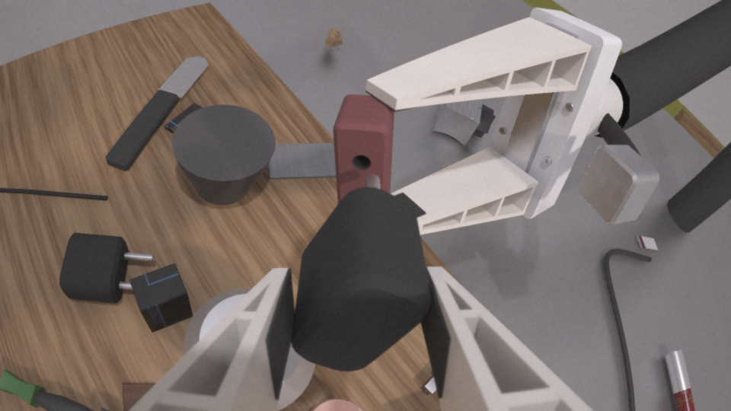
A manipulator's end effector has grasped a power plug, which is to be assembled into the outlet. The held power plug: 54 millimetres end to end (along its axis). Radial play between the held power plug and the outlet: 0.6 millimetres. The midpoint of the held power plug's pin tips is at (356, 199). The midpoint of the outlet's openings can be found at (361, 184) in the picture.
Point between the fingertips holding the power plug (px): (357, 295)
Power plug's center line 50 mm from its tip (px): (357, 323)
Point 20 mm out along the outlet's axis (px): (352, 226)
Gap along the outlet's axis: 8 mm
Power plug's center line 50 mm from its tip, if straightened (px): (326, 335)
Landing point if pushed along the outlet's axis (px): (360, 183)

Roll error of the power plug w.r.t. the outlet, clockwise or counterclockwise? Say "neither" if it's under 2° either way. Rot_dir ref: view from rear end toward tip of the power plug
Clockwise

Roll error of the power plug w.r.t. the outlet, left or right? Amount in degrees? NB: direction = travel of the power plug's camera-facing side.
Right, 32°

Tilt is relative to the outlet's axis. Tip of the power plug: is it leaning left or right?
Left.

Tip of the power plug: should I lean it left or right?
Right.

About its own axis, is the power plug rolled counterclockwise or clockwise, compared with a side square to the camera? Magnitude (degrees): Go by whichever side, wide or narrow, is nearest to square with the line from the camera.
Clockwise, 32°

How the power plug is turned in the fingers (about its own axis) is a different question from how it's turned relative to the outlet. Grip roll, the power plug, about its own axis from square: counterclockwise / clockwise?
Clockwise

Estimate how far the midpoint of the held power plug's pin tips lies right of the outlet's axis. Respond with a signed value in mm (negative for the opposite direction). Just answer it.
0

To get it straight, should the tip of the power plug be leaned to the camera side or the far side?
Lean it 9° to the camera side.

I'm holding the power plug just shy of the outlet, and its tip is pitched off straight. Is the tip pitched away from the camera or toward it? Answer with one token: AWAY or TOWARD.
AWAY
